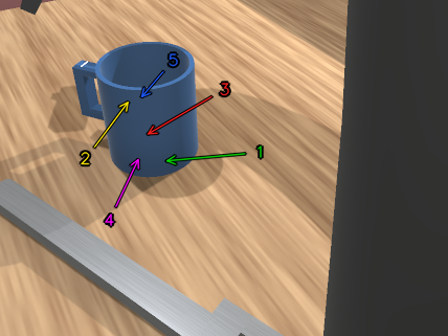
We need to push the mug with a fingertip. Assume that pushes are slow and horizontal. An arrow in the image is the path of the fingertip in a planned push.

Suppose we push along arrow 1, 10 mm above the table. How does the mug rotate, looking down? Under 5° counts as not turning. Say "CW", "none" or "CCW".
CW
